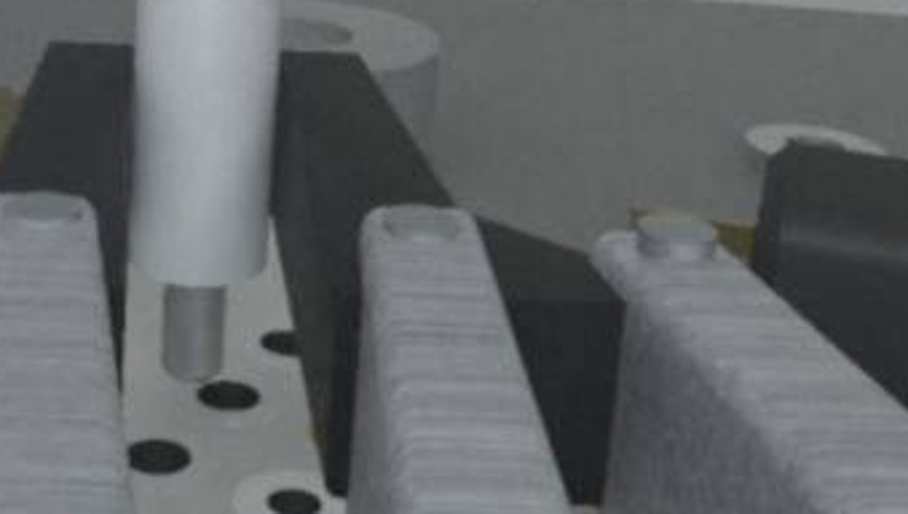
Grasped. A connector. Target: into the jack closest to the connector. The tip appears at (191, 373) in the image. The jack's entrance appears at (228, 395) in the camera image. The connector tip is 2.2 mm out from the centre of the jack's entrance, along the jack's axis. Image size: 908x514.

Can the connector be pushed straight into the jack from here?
No. Move the connector 3.4 mm right. Then push it straight in.
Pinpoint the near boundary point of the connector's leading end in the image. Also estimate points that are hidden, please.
(190, 383)
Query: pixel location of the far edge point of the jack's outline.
(228, 380)
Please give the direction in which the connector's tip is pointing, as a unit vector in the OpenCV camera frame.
[-0.04, 0.97, 0.23]
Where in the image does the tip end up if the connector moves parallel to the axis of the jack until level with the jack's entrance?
(190, 395)
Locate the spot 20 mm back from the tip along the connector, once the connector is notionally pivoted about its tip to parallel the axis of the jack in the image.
(201, 159)
